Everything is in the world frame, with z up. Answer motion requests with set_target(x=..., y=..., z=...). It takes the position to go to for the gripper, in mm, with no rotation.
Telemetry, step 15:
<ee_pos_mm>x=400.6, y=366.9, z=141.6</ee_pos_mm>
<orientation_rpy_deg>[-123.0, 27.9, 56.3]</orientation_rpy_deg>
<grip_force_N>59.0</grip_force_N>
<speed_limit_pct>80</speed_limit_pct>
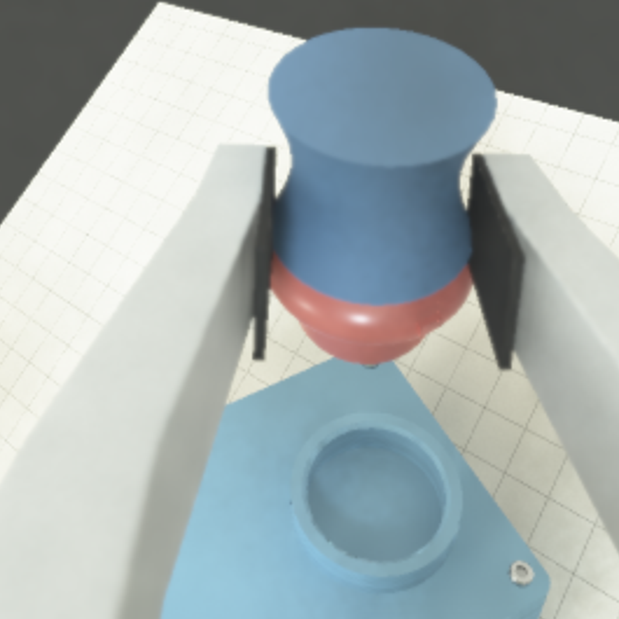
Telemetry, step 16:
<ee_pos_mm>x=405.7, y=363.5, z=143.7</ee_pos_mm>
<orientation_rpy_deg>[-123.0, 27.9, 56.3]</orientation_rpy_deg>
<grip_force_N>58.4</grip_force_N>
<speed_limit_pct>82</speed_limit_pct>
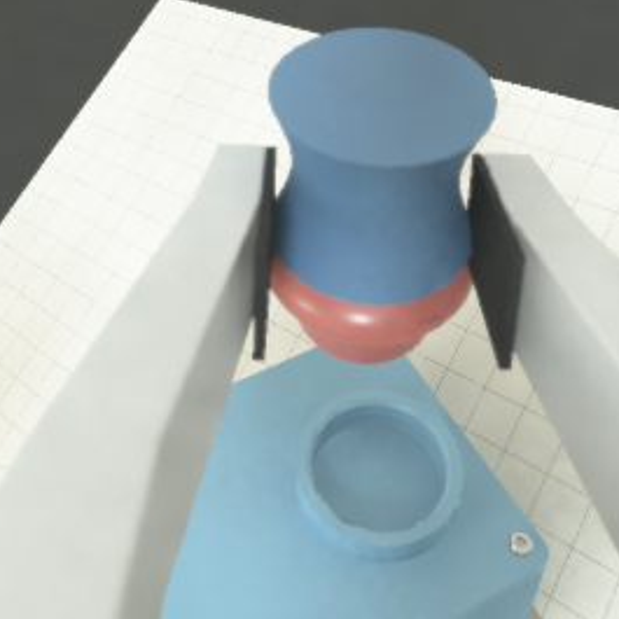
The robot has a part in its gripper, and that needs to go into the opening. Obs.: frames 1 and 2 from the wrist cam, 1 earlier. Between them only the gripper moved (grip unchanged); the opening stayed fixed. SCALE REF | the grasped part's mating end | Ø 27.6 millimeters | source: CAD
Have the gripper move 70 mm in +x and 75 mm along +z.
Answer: set_target(x=475.7, y=363.5, z=218.7)
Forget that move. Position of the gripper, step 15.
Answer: x=400.6, y=366.9, z=141.6
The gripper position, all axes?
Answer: x=405.7, y=363.5, z=143.7
